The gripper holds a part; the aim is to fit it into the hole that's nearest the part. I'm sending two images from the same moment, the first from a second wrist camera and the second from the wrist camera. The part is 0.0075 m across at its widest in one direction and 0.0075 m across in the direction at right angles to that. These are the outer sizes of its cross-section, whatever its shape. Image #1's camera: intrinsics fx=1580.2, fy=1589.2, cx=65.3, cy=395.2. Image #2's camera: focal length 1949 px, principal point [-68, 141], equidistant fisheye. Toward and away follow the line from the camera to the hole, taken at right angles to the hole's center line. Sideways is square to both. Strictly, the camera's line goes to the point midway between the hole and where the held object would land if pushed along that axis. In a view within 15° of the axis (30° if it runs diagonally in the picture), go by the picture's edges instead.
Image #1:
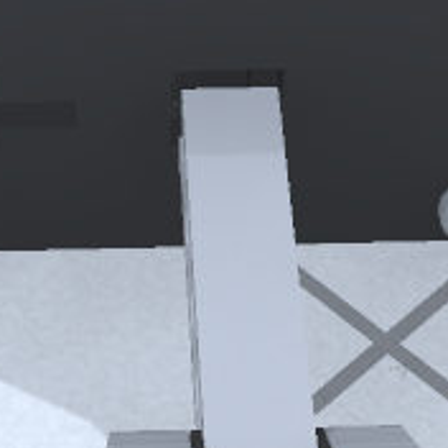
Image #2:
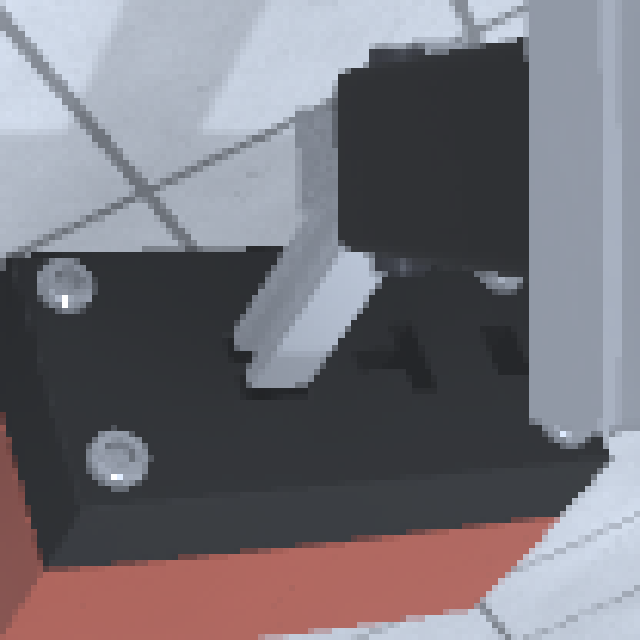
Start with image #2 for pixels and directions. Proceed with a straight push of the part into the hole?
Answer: Yes. It's lined up and straight, so guide it straight in.
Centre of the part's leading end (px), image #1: [227, 121]
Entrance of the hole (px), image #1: [226, 110]
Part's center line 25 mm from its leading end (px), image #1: [248, 377]
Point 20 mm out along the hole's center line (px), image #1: [243, 308]
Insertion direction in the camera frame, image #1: [-0.01, -0.83, 0.56]
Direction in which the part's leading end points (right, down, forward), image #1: [-0.01, -0.83, 0.56]
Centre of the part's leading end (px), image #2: [269, 360]
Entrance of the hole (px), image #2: [266, 366]
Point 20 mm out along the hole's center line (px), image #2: [333, 265]
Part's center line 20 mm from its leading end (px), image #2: [337, 257]
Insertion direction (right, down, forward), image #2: [-0.24, 0.64, 0.73]
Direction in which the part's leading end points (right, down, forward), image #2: [-0.24, 0.64, 0.73]
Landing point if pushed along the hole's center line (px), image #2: [266, 365]
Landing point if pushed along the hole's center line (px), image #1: [226, 112]
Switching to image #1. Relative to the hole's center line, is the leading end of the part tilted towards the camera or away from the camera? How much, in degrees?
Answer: 0 deg
